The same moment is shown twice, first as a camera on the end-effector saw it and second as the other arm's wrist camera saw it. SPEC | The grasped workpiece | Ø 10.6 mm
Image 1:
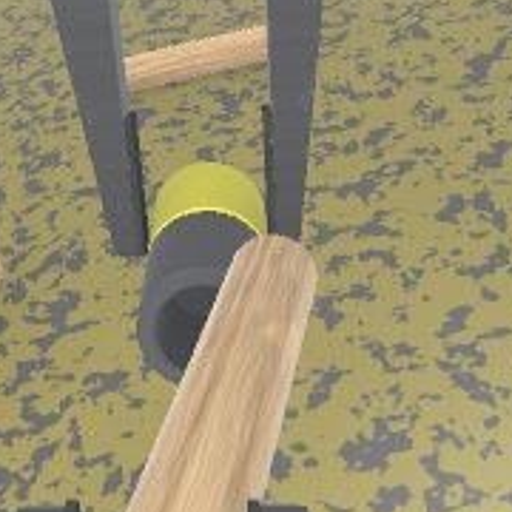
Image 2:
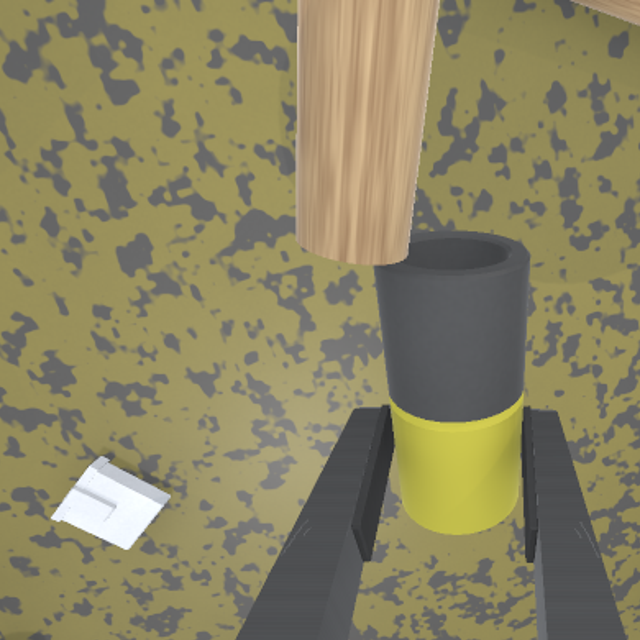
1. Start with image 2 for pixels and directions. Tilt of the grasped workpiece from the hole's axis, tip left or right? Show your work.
Tip at (353, 245)
10 mm back along its center line: (361, 134)
If it were straight, that would be at (337, 131)
The difference has a component of 23.4 px right
At about 11.69 px/mm, that's 23.4 / 11.69 = 2.0 mm
Its tail end leans asin(2.0 / 10) = 12° that way, so its tip points left
So: left
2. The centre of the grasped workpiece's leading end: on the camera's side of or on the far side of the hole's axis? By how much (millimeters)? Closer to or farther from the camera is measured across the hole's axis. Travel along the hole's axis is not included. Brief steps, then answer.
Image 2: tip at (353, 245), hole at (452, 250)
Image 1: tip at (273, 275), hole at (207, 333)
Let g be the gap along the axis, d the offset away from image 2's camera, and s the offset to the right in image 2
s ≈ -10.4 mm
In image 2 it looks 0.6 mm out along the axis: 0.96 g + 0.28 d + 0.03 s = 0.6
In image 1 it looks -7.3 mm out along the axis: 0.49 g + 0.84 d + 0.24 s = -7.3
Solving: g = 3.2 mm, d = -7.6 mm
So: 7.6 mm to the camera's side
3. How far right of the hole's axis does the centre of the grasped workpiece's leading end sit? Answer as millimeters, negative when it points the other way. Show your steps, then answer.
Tip at (353, 245), hole at (452, 250)
Gap along the axis ≈ 3.1 mm
Pushed straight in, it lands at (357, 275)
Its miss has a component of 95.8 px left
Scale that way ≈ 9.19 px/mm
Offset = 95.8 / 9.19 = 10.4 mm
So: -10.4
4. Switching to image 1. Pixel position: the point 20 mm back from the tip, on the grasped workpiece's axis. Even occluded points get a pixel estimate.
(244, 363)
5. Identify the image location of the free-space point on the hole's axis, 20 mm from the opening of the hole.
(204, 421)
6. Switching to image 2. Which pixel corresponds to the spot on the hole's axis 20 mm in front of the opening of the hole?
(445, 44)
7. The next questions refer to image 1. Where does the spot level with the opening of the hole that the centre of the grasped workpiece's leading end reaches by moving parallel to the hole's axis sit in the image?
(272, 264)
